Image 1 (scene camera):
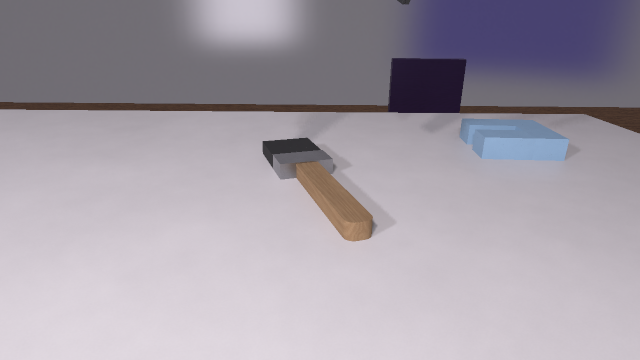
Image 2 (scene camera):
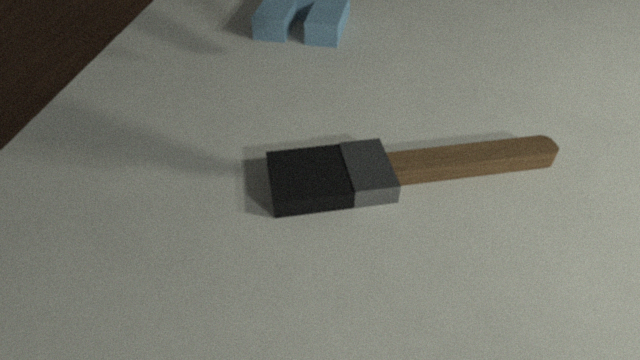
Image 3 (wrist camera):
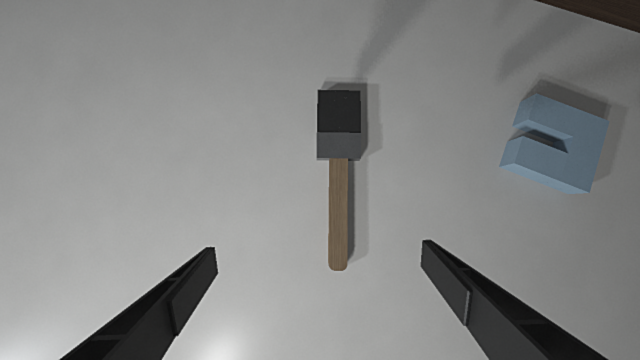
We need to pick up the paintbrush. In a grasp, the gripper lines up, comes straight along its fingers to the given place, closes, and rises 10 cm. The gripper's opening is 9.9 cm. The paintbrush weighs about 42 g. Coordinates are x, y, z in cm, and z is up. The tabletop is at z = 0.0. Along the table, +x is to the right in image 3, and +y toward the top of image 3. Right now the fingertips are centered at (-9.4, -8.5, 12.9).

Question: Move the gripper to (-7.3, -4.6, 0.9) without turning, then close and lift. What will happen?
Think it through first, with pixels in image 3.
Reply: Open fingertips: (289, 193) and (390, 190)
Their height above the table: 0.9 cm
Way in: clear.
The fingers overlap it by 0.6 cm from their tips.
Width at the pads: 1.7 cm
Once gripped, the pads press on it head-on.
Weight: about 42 g
Center of mass: (338, 160)
The pads can hold that.
Answer: It's held firmly, and lifts cleanly.
